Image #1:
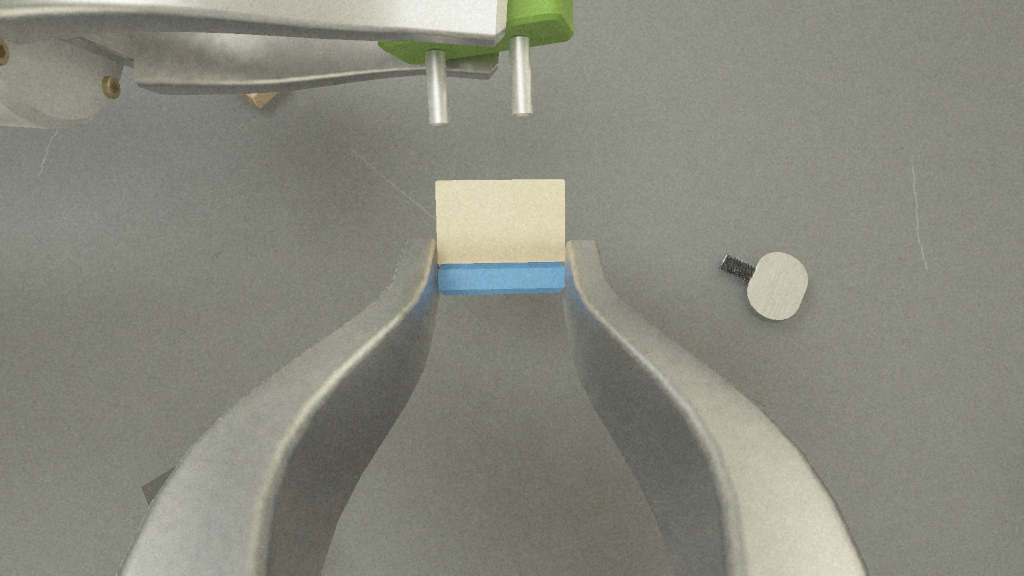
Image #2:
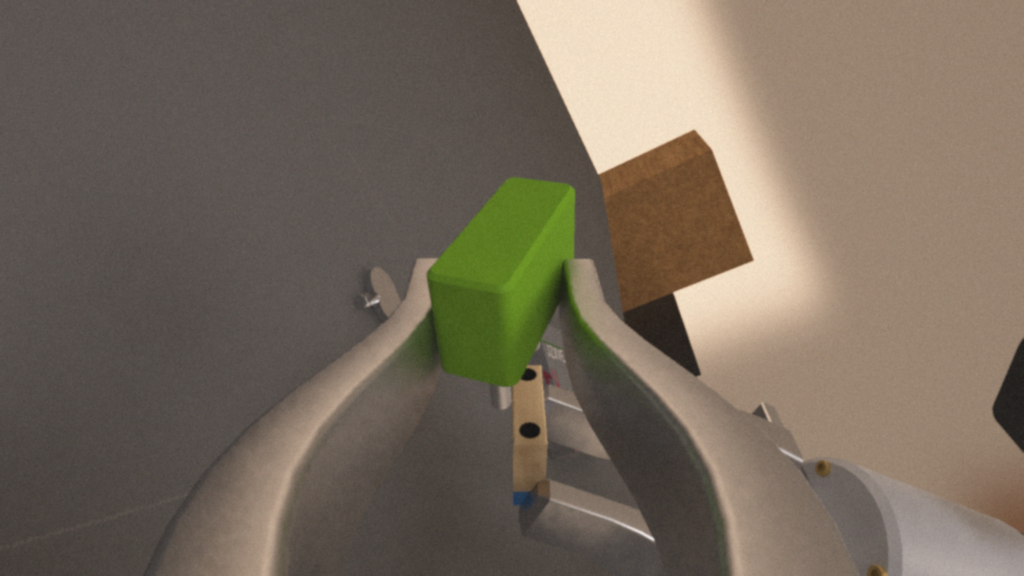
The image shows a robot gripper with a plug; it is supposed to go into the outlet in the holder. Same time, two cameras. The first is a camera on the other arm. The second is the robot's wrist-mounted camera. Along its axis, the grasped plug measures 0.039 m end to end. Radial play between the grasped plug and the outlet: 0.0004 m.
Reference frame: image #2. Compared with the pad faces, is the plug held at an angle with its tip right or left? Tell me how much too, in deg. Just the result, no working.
Right, 3.3 degrees

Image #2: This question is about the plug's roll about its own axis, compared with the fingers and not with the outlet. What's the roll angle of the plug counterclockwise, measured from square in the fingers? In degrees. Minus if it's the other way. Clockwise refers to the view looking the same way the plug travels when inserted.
-21.8

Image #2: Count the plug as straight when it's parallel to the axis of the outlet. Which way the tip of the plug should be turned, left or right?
It should be turned to the left.

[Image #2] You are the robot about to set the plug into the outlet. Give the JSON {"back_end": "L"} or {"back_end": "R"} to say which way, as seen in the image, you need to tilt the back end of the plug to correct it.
{"back_end": "R"}

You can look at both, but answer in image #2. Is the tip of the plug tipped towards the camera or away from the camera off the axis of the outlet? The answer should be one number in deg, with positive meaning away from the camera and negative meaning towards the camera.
2.1

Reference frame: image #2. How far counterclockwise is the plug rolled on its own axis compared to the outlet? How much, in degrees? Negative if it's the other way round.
-21.9

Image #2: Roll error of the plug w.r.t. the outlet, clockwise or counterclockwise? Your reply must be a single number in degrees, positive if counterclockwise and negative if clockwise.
-21.9

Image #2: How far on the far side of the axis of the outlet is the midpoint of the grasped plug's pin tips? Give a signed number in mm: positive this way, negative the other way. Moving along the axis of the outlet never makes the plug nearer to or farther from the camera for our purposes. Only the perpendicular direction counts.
-3.9

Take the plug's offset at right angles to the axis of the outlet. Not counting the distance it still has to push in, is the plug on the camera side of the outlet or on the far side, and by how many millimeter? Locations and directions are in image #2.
On the camera side, 3.9 mm.

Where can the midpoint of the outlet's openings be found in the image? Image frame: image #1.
(499, 180)

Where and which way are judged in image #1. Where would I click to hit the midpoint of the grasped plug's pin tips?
(480, 122)

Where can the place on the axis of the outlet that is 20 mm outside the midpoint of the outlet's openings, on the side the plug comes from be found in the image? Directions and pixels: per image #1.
(498, 82)

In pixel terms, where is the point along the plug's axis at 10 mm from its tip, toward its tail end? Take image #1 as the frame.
(477, 74)

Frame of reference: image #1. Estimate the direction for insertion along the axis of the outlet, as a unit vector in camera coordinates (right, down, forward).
[0.01, 0.99, 0.14]

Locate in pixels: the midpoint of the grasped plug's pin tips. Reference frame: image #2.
(516, 373)

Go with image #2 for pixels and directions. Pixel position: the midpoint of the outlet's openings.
(528, 400)

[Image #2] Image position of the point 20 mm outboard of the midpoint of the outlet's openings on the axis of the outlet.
(530, 337)

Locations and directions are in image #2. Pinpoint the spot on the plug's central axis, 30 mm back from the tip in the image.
(510, 264)

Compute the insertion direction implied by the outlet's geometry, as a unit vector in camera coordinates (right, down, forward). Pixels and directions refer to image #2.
[0.00, 0.83, 0.56]

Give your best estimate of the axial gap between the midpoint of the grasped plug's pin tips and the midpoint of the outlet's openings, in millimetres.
12.4 mm

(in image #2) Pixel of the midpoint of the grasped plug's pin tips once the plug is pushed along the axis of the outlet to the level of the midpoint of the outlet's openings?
(516, 412)

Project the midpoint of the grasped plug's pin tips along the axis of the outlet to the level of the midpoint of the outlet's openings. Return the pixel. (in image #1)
(481, 181)

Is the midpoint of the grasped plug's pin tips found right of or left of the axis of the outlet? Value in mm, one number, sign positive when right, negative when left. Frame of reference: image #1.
-3.9

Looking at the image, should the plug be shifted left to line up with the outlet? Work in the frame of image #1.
No
